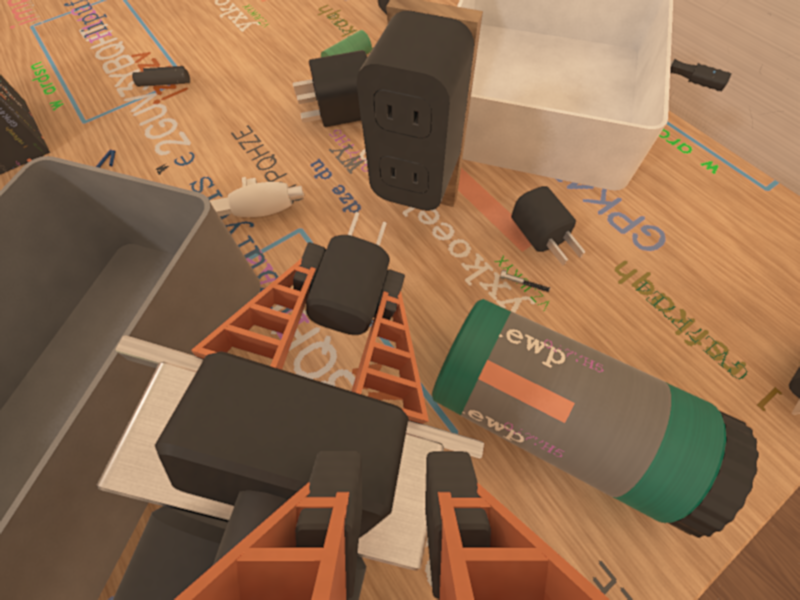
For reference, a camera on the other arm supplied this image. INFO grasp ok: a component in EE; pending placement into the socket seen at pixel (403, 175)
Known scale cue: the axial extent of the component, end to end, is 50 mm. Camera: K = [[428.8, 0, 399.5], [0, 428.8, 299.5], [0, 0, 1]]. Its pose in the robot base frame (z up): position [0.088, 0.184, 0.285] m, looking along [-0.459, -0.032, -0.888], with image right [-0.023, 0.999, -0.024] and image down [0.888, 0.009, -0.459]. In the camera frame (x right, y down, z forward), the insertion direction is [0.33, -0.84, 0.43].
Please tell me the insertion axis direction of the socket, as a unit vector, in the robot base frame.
[-0.95, 0.31, 0.00]

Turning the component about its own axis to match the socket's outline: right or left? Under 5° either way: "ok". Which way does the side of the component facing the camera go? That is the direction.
left

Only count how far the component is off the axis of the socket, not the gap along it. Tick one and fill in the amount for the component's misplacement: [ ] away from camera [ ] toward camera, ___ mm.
Toward camera, 19 mm

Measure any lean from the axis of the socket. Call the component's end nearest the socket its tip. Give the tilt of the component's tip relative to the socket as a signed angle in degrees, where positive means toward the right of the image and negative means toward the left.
-6°

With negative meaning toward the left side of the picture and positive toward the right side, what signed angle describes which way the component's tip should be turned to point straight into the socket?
+6°

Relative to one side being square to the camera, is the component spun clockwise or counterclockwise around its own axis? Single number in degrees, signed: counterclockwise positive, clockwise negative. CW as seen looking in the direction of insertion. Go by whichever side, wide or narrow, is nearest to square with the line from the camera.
1

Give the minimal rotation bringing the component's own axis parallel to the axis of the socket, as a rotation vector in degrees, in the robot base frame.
[0, -1, -6]

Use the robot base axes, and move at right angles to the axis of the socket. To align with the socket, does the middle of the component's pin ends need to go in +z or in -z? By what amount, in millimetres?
-z, 20 mm

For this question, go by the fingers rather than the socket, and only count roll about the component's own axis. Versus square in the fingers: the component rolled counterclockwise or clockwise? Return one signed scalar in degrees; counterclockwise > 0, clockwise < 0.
0

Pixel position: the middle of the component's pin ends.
(370, 220)

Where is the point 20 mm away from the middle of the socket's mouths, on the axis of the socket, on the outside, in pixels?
(391, 203)

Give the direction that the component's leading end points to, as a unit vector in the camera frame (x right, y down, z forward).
[0.24, -0.87, 0.43]

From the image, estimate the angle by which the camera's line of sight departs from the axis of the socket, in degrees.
50°

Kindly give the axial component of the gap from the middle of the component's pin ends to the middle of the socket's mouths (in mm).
48 mm

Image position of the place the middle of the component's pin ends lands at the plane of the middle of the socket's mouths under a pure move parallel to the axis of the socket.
(405, 146)
